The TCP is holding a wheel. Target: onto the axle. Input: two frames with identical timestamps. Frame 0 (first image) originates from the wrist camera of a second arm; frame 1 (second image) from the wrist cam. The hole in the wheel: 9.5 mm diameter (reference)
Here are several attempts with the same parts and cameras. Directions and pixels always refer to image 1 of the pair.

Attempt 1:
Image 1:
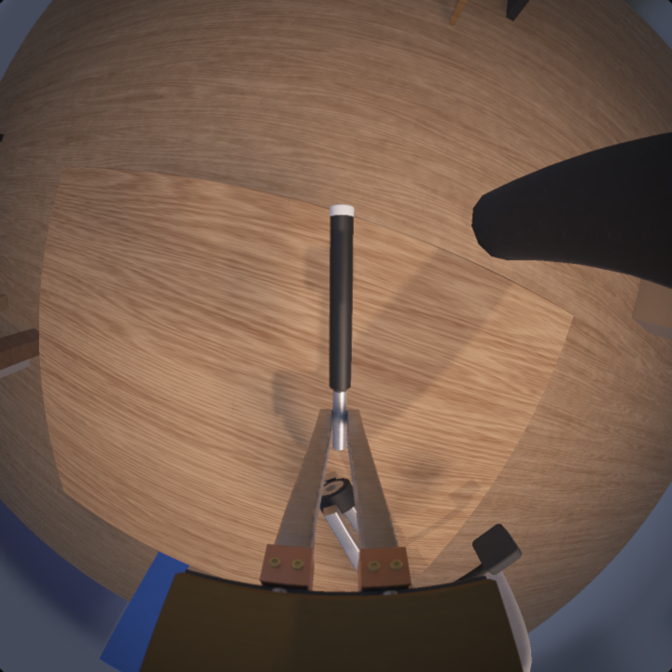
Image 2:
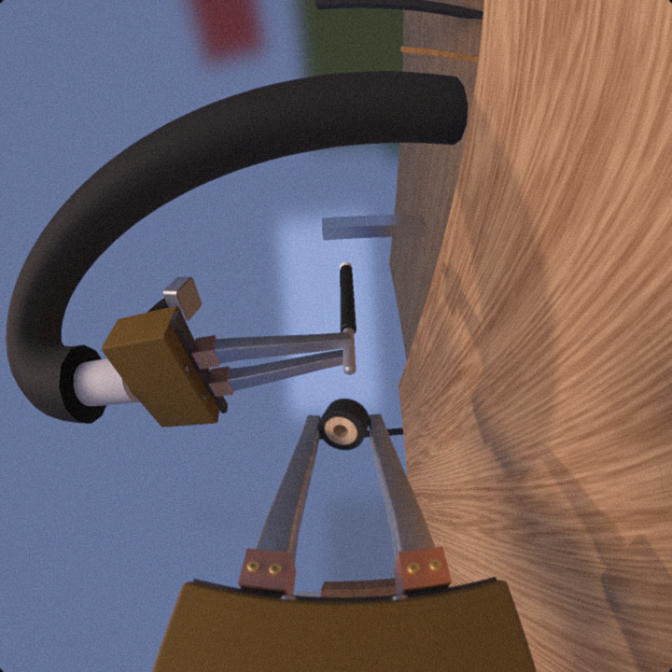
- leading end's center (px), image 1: (330, 487)
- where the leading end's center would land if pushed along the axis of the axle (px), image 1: (330, 450)

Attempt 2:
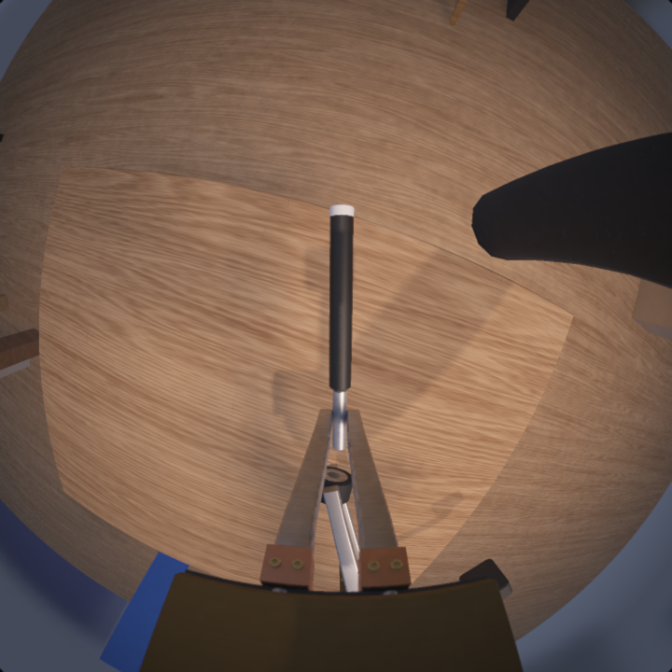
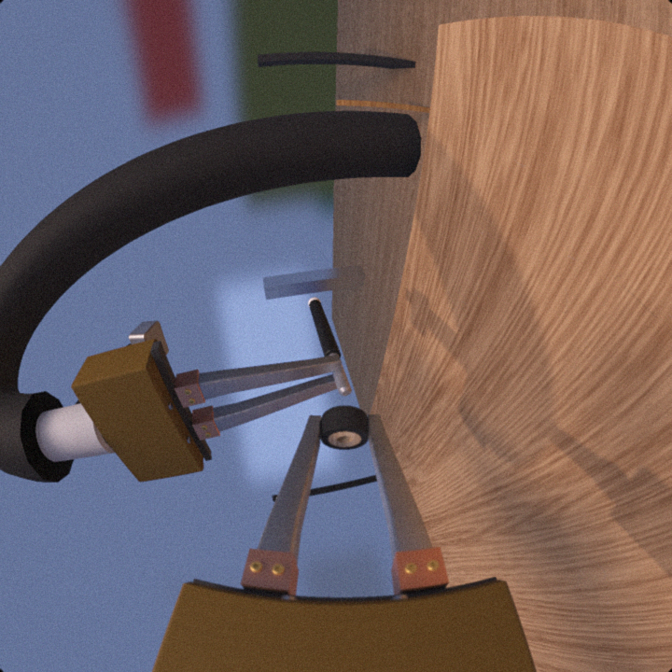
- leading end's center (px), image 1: (333, 474)
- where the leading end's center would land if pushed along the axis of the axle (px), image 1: (333, 453)

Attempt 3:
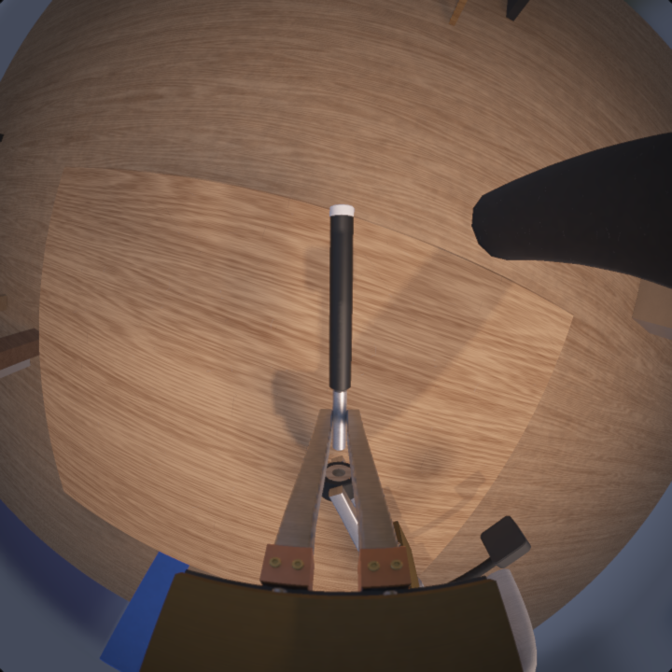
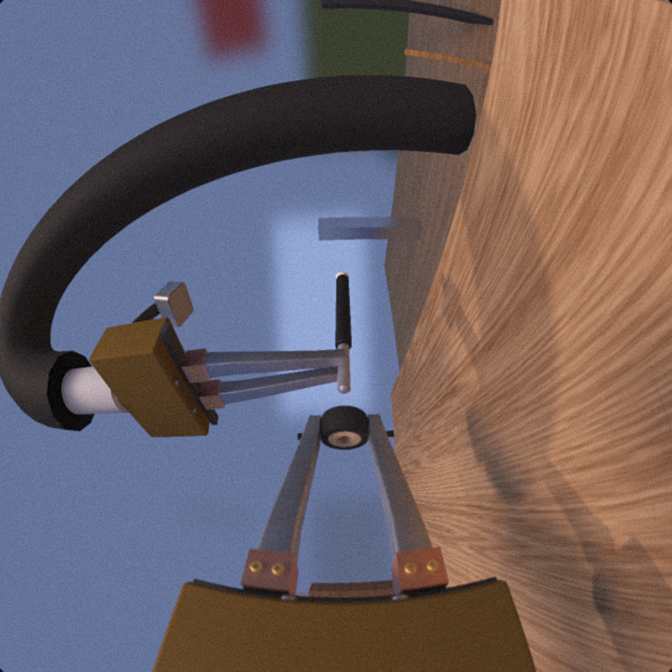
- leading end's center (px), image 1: (338, 472)
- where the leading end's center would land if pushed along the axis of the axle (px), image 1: (339, 448)
